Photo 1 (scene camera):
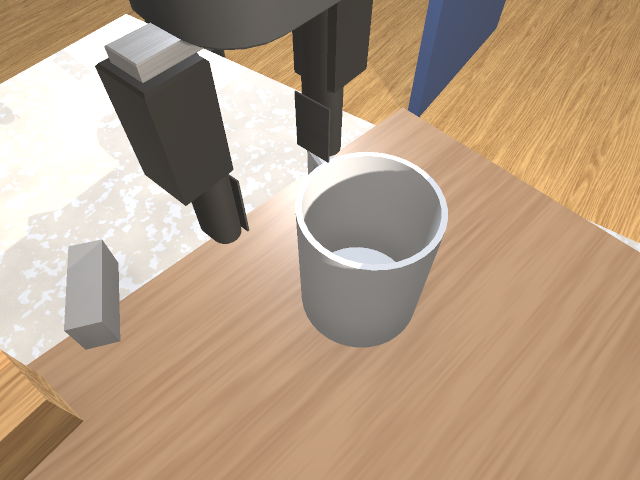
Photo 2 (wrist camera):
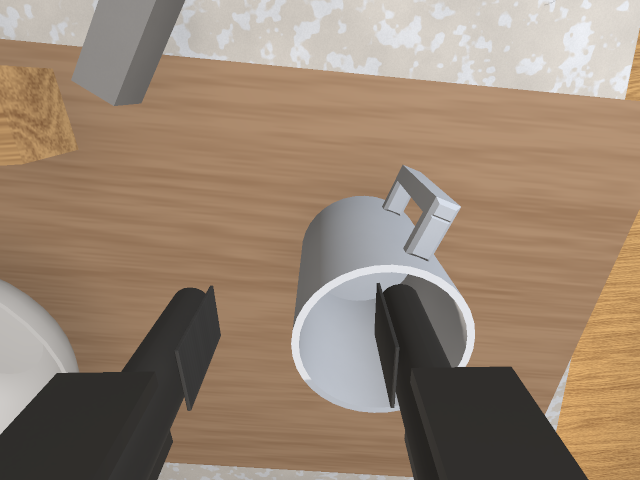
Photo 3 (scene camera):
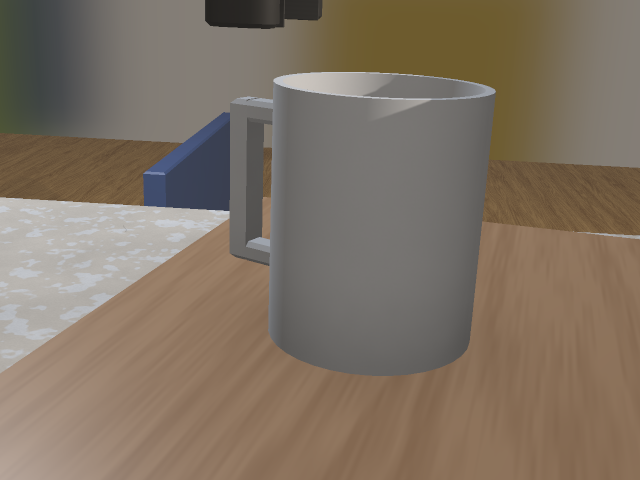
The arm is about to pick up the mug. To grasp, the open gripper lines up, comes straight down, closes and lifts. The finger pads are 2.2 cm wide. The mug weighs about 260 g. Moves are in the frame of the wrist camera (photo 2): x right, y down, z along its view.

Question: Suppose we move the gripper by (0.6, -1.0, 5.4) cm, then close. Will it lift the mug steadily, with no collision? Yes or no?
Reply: Yes

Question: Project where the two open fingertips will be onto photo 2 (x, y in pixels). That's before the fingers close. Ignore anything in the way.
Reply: (258, 270) and (370, 268)

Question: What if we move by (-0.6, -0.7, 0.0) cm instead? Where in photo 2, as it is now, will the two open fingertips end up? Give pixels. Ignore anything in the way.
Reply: (200, 291) and (358, 288)

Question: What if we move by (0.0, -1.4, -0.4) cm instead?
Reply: (214, 273) and (377, 270)
